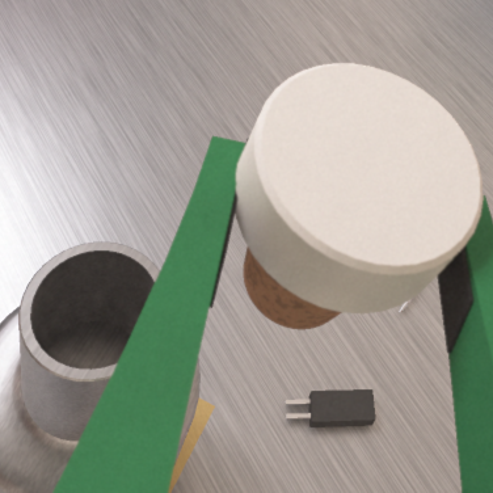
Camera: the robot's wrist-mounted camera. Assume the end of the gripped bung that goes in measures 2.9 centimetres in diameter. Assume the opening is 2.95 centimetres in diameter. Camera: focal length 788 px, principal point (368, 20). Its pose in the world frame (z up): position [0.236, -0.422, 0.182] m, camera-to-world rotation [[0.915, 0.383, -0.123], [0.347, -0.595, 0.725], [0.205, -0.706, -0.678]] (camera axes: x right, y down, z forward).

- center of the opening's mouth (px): (96, 306)
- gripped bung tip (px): (297, 274)
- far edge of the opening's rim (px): (116, 252)
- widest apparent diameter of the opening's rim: 132 px
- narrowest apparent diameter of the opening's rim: 115 px
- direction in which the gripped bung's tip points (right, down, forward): [-0.35, 0.65, 0.67]
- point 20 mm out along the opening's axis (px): (100, 269)
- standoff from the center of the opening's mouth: 46.3 mm
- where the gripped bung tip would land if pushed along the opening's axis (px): (255, 359)
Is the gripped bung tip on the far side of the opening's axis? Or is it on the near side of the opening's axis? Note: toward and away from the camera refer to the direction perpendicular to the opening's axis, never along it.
near side
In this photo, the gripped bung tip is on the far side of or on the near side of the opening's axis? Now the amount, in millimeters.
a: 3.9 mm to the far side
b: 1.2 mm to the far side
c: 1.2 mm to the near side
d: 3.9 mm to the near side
d
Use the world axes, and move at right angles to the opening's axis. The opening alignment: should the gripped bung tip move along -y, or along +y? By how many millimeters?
6.6 mm -y
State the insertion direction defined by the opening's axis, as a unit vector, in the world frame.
[-0.09, 0.00, -1.00]
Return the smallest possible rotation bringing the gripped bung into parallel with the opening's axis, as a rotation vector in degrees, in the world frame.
[1, -4, 0]
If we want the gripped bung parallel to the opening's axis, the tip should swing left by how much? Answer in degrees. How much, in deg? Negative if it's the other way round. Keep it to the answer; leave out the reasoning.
-4
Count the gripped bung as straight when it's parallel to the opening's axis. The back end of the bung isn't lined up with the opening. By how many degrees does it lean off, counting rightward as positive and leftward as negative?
+4°
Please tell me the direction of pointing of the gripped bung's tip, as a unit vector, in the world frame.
[-0.15, -0.02, -0.99]
